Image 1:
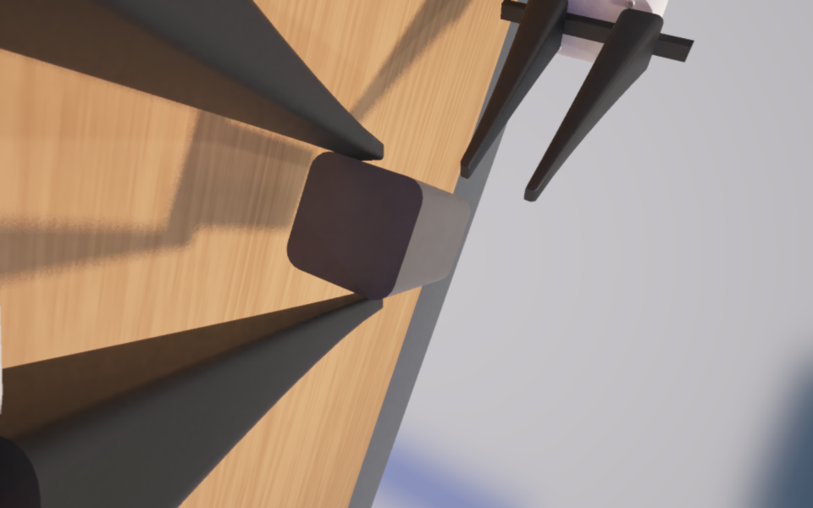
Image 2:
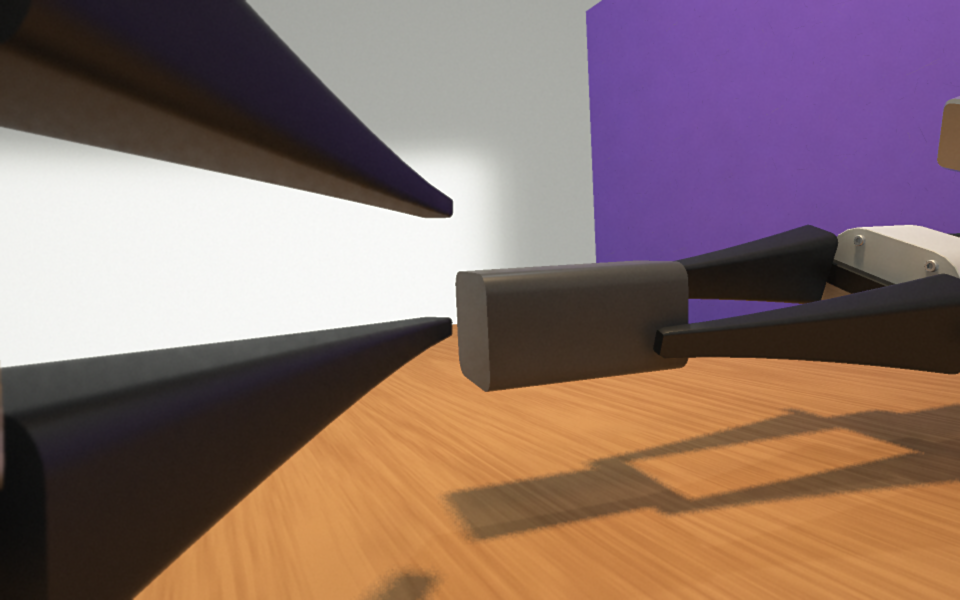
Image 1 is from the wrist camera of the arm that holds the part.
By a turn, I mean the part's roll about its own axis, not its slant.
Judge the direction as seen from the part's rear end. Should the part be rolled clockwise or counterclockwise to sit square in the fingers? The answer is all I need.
counterclockwise
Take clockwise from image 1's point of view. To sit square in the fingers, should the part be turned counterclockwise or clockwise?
counterclockwise
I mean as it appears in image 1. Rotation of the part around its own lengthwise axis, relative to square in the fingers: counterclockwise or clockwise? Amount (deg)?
clockwise, 19°
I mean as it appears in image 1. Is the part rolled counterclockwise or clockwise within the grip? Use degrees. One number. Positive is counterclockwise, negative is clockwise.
-19
